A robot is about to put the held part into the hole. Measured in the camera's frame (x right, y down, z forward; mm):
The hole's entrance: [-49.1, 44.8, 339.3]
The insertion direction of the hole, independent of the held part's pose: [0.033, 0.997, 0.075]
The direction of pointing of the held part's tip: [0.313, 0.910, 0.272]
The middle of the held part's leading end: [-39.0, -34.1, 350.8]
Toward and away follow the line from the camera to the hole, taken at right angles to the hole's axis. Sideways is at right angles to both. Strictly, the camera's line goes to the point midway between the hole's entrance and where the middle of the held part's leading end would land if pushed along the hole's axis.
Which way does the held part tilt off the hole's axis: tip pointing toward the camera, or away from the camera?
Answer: Away
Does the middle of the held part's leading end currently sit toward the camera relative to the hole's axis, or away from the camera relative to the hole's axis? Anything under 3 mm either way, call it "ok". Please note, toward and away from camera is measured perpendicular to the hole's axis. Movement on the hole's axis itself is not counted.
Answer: Away
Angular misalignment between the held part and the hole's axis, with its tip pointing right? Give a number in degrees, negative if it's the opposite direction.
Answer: 18
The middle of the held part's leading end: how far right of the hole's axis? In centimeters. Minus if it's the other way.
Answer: 1.5
